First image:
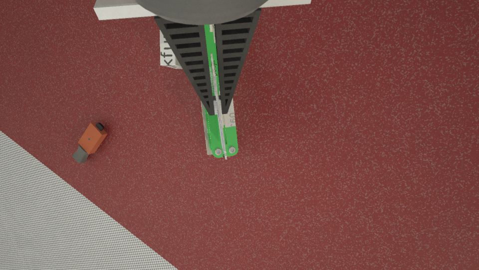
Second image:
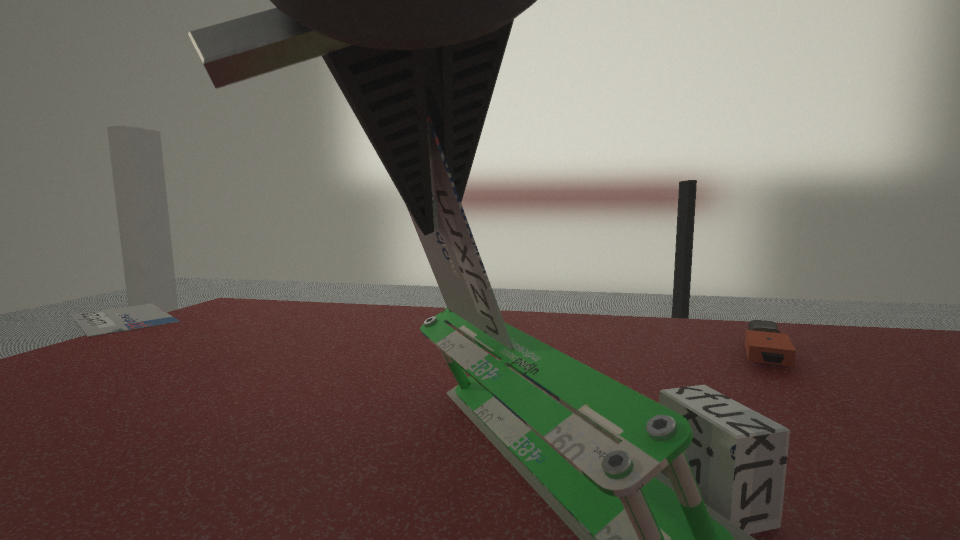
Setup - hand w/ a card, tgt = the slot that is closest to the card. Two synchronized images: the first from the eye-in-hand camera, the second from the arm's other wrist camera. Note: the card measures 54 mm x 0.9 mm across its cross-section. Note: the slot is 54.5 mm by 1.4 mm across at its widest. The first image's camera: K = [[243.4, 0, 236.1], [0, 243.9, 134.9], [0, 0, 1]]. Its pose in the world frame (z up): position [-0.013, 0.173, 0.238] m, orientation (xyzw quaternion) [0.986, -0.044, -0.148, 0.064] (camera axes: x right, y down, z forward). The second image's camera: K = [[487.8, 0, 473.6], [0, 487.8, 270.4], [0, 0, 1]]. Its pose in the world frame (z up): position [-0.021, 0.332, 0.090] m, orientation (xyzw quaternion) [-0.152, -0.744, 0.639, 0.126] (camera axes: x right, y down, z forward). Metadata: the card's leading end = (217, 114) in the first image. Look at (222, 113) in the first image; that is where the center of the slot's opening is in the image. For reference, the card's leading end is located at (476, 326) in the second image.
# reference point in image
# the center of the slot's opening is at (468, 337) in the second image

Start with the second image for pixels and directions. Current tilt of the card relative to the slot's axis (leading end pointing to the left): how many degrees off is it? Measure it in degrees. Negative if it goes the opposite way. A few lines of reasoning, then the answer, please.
Leading end at (476, 326)
30 mm back along its center line: (448, 254)
If it were straight, that would be at (440, 257)
The difference has a component of 8.6 px to the right
At about 2.84 px/mm, that's 8.6 / 2.84 = 3.0 mm
Its back end leans asin(3.0 / 30) = 6° that way, so its leading end points to the left
Answer: +6

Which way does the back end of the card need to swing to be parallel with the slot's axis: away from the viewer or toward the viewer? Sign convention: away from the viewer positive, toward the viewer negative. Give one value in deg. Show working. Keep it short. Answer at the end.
Leading end at (476, 326)
30 mm back along its center line: (448, 254)
If it were straight, that would be at (440, 257)
The difference has a component of 0.9 px toward the viewer
At about 0.73 px/mm, that's 0.9 / 0.73 = 1.2 mm
Its back end leans asin(1.2 / 30) = 2° that way, so its leading end points away from the viewer
Answer: +2

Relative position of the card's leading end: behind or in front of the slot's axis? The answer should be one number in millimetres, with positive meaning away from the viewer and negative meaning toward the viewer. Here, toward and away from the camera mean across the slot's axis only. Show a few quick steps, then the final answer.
Leading end at (476, 326), slot at (468, 337)
Gap along the axis ≈ 1.9 mm
Pushed straight in, it lands at (478, 330)
Its miss has a component of 1.2 px away from the viewer
Scale that way ≈ 1.12 px/mm
Offset = 1.2 / 1.12 = 1.1 mm
Answer: +1.1

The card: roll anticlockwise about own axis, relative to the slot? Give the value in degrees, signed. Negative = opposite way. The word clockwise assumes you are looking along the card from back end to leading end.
+1

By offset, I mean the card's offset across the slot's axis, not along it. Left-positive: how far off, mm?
-4.4 mm
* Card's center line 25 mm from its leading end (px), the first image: (218, 113)
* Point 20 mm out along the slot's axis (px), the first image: (226, 113)
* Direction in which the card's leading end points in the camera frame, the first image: [-0.08, -0.04, 1.00]
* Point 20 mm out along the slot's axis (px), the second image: (444, 292)
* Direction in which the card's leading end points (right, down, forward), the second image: [0.33, 0.88, 0.34]
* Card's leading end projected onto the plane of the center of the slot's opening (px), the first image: (217, 114)
